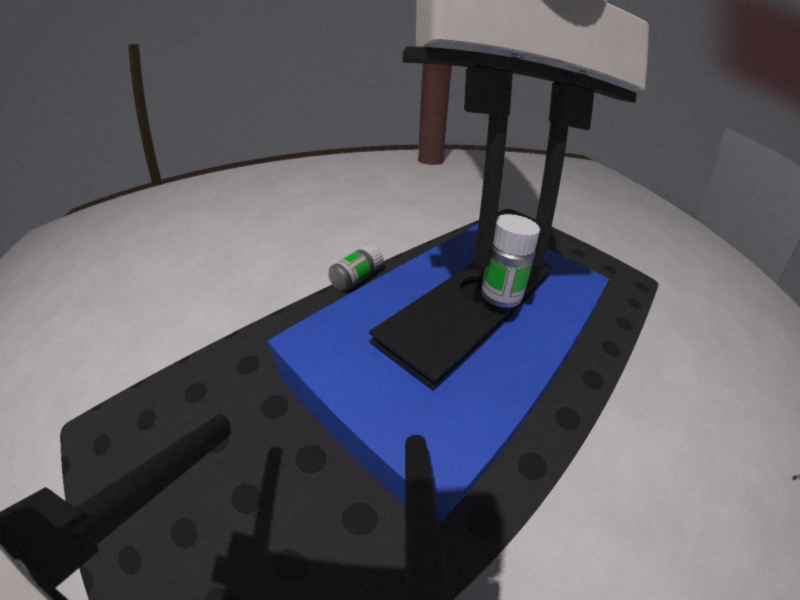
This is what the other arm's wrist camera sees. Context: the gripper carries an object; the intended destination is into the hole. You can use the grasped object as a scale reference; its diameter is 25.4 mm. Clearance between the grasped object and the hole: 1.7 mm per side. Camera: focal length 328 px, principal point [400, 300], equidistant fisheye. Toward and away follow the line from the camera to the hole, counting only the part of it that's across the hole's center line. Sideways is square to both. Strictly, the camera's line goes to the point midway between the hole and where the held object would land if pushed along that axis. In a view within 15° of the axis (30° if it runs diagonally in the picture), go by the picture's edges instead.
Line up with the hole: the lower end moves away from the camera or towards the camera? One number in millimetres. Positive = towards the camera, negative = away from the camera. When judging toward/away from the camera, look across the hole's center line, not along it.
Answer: -11.1
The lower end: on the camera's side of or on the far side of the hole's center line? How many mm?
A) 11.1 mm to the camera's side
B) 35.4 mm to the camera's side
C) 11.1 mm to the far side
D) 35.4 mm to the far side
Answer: A
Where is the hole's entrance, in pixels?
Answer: [482, 289]
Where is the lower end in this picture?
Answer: [501, 296]
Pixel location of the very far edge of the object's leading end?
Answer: [503, 286]
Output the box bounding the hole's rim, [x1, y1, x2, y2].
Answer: [460, 276, 503, 303]
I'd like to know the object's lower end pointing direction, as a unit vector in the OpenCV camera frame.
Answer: [-0.01, 0.78, 0.63]
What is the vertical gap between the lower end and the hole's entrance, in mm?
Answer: 6.1 mm
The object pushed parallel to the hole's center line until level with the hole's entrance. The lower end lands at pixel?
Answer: [499, 304]
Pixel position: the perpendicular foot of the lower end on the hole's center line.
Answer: [483, 281]
